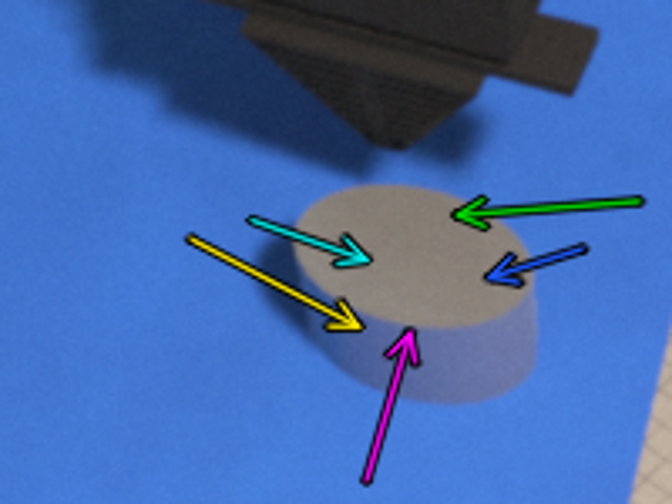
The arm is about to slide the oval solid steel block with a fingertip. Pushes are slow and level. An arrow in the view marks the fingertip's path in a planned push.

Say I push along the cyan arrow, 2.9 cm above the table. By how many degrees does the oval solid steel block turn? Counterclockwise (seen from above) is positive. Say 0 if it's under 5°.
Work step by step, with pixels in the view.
The push goes from [251, 220] to [366, 260].
In the view, it goes mostly right.
The center of mass is at [417, 294]. Projected to the push's height, it's at [415, 277].
The push's line passes through the center of mass.
Pushing right, through the center of mass, slides it with almost no turn.
Answer: 0
